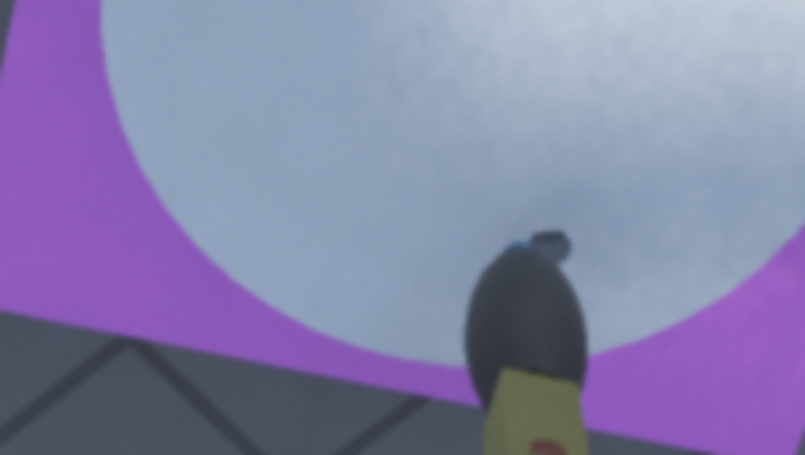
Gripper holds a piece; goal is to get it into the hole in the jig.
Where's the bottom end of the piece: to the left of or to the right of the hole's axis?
Left

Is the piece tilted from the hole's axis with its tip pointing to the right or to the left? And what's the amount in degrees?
Right, 1°

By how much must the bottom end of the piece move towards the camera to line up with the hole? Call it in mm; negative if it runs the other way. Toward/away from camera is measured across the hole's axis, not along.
0

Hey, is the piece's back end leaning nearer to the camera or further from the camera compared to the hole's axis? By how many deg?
Nearer, 1°

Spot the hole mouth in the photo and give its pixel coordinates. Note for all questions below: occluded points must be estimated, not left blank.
[549, 247]

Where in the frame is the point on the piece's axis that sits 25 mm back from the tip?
[531, 402]

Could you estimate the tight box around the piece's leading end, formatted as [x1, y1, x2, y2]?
[500, 241, 537, 274]

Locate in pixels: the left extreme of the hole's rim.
[528, 250]

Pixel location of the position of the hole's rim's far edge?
[551, 266]

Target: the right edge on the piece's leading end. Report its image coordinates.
[537, 255]

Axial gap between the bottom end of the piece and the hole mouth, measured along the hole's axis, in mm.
2 mm

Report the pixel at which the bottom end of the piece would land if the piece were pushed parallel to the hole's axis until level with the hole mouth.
[518, 248]

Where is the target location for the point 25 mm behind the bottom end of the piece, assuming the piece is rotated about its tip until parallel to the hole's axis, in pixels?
[535, 406]
